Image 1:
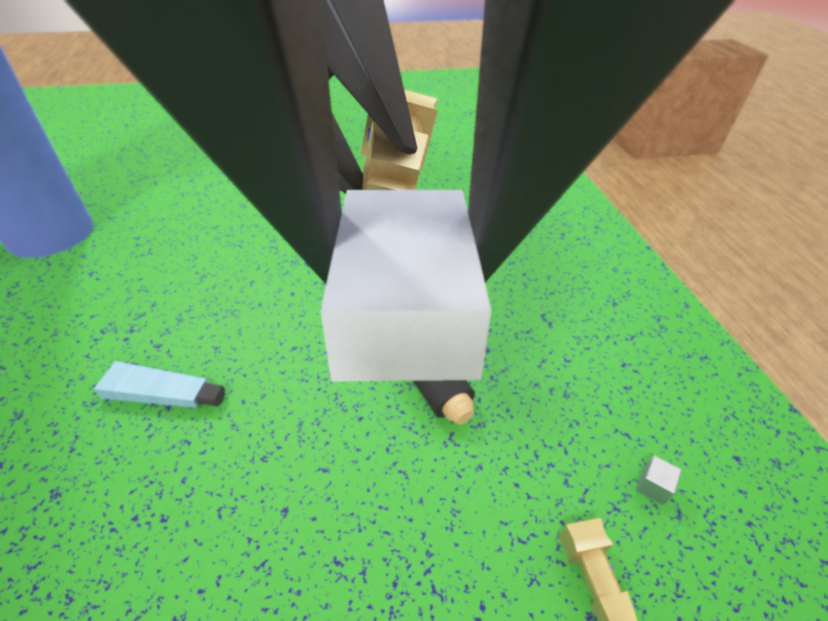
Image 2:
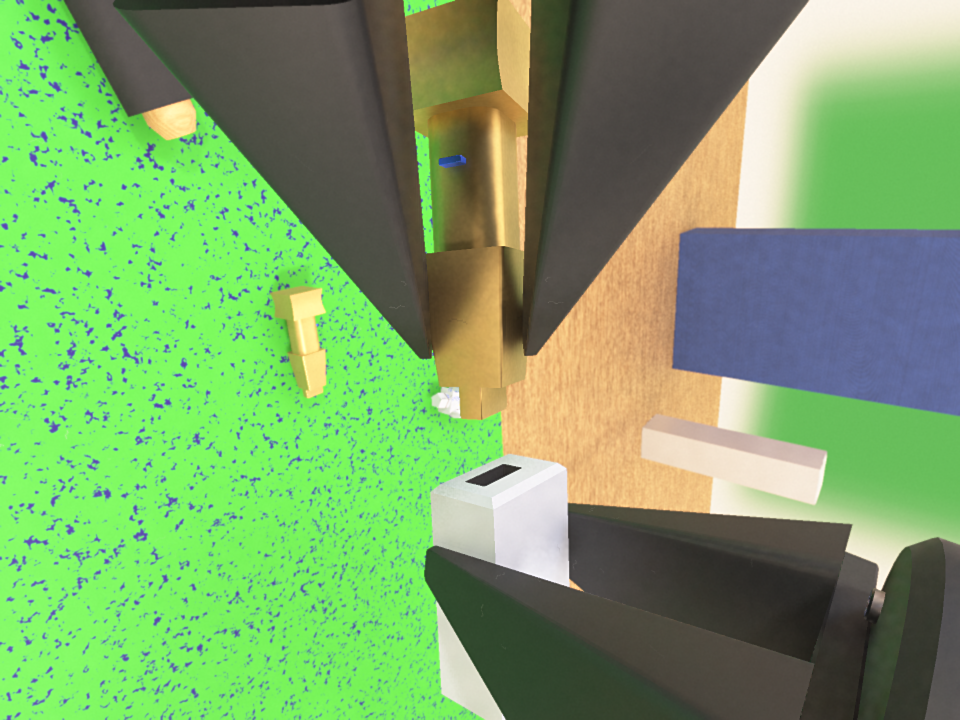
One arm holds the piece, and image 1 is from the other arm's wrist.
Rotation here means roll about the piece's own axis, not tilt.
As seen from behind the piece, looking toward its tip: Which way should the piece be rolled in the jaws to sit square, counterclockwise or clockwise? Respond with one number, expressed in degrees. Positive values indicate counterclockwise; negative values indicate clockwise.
25.4

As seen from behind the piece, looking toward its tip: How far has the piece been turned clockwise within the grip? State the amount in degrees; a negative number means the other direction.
25.4

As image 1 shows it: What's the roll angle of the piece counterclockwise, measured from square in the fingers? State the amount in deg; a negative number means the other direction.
25.4

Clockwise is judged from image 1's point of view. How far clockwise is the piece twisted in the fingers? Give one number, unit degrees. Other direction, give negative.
-25.4
